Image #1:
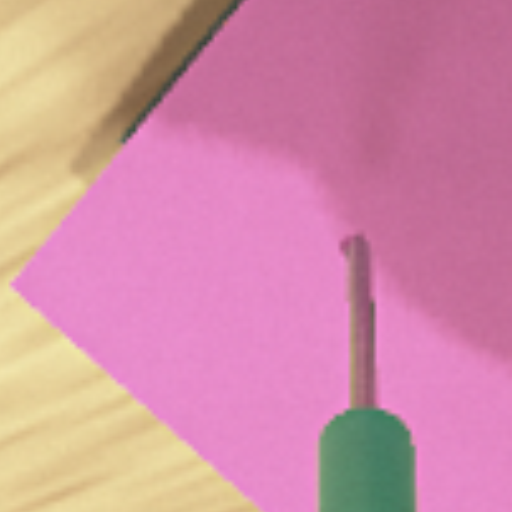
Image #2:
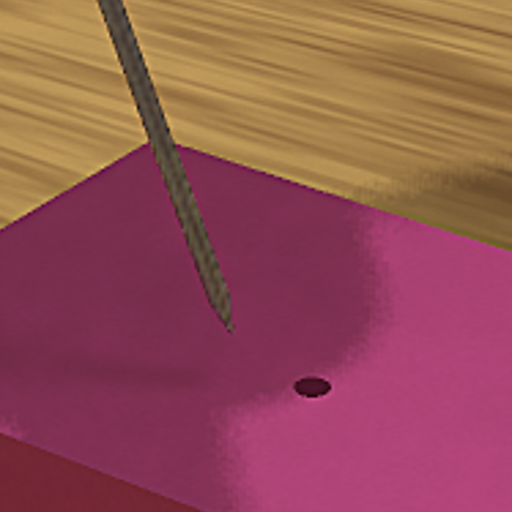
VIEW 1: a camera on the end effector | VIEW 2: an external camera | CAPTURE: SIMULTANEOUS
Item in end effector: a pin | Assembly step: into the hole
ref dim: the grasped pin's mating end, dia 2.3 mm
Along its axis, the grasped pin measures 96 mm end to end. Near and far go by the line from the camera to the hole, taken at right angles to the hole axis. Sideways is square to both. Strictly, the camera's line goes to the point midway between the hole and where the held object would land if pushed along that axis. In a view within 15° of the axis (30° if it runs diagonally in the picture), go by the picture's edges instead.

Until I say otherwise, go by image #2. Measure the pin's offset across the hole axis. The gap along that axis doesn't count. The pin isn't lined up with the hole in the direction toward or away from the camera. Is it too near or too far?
Too far

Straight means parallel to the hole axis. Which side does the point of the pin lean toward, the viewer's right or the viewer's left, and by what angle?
The viewer's right, 17°

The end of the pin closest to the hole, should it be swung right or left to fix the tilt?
It should be swung left.

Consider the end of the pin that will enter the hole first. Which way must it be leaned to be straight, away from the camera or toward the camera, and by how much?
Away from the camera, 31°

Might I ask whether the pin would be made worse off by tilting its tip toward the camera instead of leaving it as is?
Yes

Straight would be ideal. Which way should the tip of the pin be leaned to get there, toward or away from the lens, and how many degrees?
Away from the lens, 31°

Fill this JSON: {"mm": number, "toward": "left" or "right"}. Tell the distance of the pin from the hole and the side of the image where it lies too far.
{"mm": 7.8, "toward": "left"}

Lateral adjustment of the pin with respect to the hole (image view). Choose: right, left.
Right

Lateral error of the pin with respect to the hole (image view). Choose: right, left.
Left
